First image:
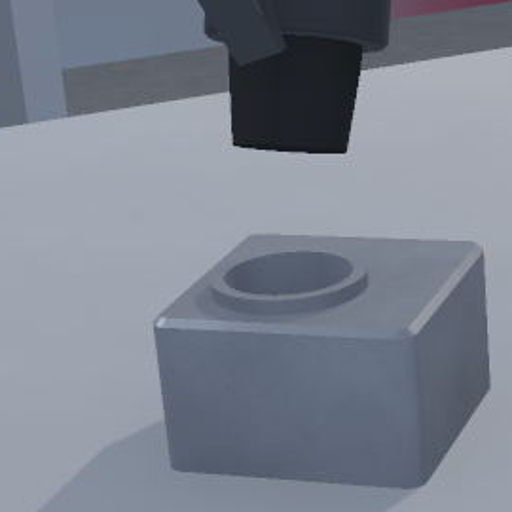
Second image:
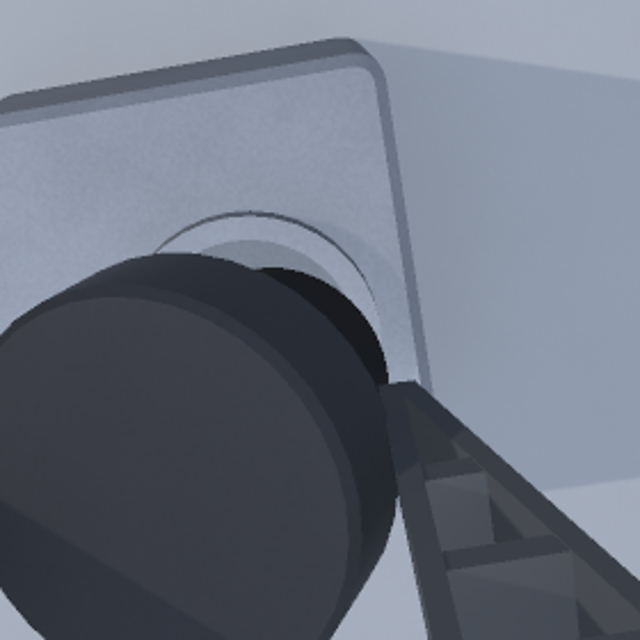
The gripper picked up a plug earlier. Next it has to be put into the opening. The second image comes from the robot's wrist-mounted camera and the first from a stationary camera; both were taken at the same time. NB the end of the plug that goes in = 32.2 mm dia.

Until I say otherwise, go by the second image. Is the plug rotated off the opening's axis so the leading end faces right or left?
right
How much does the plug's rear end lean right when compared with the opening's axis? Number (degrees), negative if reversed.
-20
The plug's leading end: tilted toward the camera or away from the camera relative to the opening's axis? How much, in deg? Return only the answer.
toward, 3°
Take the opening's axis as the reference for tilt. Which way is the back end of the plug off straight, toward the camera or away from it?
Away from the camera, by 3°.
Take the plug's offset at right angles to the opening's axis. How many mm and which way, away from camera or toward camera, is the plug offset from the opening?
7 mm toward the camera.
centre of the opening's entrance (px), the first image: (288, 272)
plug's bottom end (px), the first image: (289, 148)
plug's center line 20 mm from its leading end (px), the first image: (294, 65)
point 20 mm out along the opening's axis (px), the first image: (281, 197)
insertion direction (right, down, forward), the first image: [0.08, 0.91, 0.41]
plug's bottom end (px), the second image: (281, 374)
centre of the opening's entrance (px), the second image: (249, 345)
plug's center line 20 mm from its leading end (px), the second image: (220, 430)
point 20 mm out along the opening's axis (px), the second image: (246, 386)
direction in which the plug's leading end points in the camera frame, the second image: [0.40, -0.23, 0.89]
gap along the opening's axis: 34 mm
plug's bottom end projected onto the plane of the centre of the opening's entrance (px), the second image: (280, 304)
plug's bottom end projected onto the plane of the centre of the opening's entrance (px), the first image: (301, 281)
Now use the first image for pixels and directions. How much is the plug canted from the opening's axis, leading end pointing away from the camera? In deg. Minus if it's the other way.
-19
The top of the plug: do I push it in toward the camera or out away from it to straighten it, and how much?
In toward the camera, 19 degrees
